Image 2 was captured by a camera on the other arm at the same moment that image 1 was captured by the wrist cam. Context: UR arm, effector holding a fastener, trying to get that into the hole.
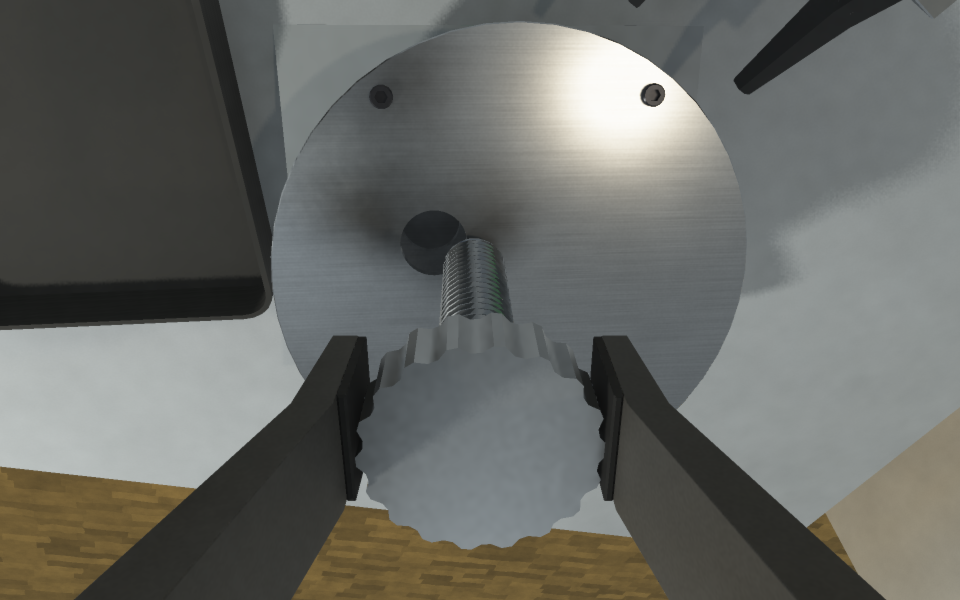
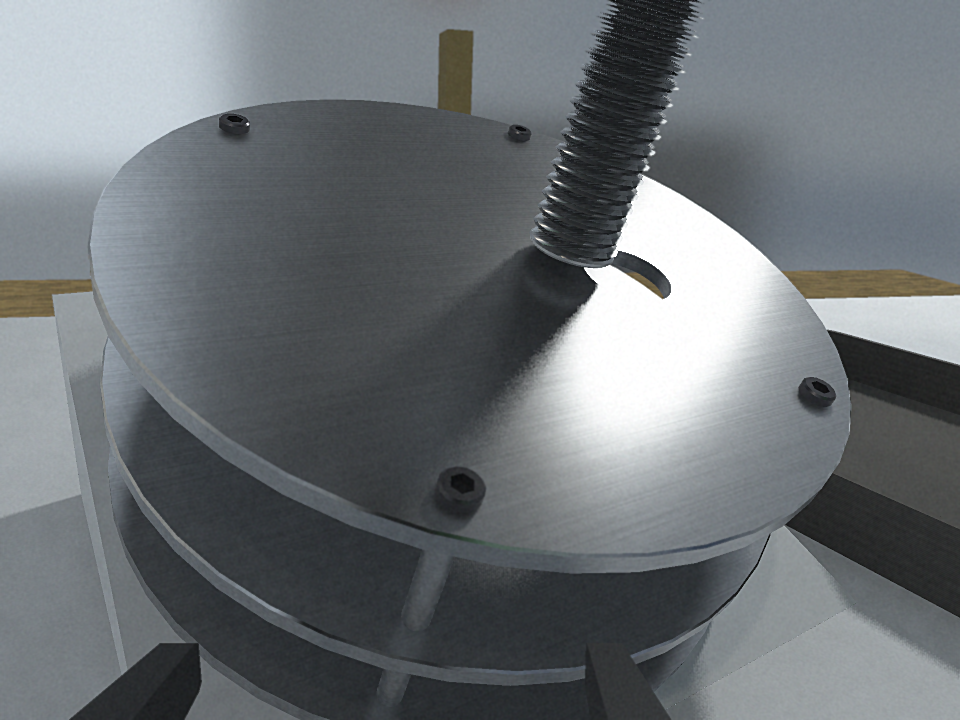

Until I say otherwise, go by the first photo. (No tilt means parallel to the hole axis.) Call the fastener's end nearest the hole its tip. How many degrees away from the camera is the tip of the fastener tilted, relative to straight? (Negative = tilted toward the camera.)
-6°

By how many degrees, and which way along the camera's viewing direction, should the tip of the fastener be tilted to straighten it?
6° away from the camera

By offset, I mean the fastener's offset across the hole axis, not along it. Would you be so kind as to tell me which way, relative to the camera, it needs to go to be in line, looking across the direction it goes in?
Toward the camera

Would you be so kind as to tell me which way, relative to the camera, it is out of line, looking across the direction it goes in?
Away from the camera
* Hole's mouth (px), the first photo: (434, 243)
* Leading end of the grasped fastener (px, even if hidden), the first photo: (473, 266)
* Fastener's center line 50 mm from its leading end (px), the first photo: (477, 342)
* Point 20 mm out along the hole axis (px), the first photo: (436, 259)
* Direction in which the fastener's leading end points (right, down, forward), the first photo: [-0.02, -0.43, 0.90]
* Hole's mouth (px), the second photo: (627, 274)
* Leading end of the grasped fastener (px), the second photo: (570, 249)
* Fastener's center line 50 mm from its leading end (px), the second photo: (653, 7)
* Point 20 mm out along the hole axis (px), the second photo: (661, 194)
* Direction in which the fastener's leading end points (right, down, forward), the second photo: [-0.26, 0.84, 0.47]
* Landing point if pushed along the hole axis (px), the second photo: (566, 260)
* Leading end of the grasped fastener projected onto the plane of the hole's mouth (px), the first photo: (473, 263)
